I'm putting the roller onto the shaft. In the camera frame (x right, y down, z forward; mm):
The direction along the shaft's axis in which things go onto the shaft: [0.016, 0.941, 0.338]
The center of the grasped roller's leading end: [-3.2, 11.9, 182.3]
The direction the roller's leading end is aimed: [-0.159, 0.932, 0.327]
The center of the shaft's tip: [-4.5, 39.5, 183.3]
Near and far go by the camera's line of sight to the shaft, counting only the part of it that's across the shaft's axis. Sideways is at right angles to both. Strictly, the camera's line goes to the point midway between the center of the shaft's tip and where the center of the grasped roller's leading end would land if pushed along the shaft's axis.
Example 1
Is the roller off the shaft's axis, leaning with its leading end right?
No
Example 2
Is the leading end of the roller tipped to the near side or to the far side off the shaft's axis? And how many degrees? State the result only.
0°
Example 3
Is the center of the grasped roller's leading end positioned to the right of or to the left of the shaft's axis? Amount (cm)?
Right, 0.20 cm
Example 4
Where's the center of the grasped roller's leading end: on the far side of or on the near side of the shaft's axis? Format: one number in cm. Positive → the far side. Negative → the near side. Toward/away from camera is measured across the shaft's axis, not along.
0.83
